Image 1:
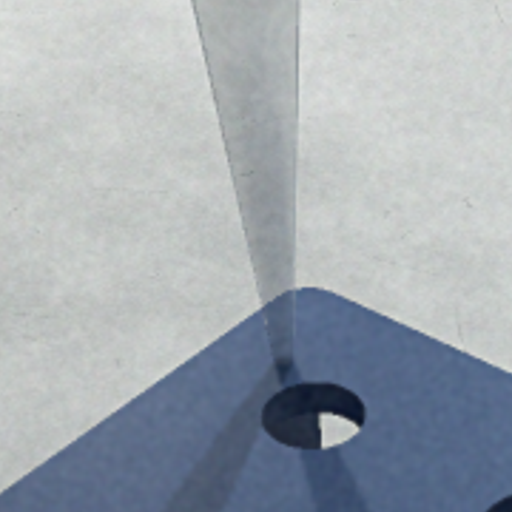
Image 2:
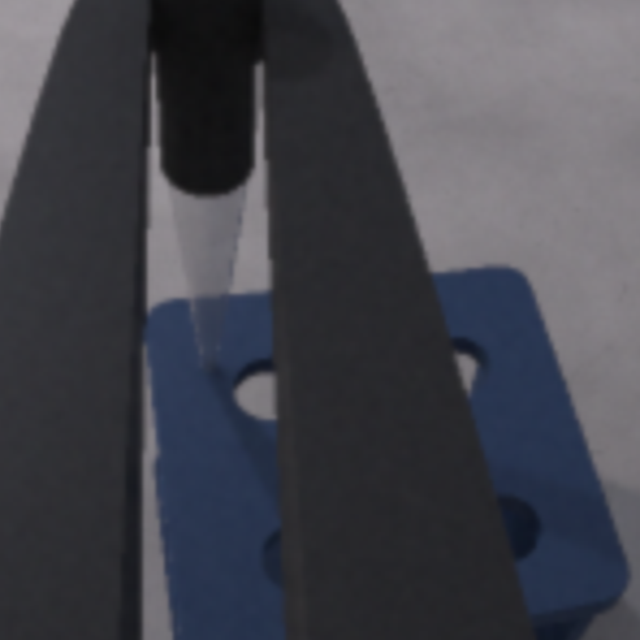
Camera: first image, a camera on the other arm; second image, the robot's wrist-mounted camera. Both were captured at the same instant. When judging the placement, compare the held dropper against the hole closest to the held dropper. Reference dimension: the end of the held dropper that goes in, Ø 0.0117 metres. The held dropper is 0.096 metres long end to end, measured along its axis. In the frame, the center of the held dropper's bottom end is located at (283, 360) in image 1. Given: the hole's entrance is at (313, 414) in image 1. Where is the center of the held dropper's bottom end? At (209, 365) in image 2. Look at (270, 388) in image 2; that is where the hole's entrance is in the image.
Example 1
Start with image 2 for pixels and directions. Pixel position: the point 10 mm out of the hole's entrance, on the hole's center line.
(273, 353)
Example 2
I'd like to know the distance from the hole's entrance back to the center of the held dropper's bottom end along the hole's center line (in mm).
0.2
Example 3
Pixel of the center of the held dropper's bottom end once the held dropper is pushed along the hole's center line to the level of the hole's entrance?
(209, 366)
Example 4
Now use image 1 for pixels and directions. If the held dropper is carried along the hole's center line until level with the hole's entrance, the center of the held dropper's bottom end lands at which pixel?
(283, 361)
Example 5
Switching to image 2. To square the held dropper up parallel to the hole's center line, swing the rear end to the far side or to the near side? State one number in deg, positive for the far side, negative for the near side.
1
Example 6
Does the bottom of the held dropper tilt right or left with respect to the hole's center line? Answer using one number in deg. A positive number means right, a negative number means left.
0
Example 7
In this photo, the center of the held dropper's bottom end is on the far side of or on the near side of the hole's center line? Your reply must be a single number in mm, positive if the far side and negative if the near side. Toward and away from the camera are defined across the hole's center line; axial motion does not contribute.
3.8
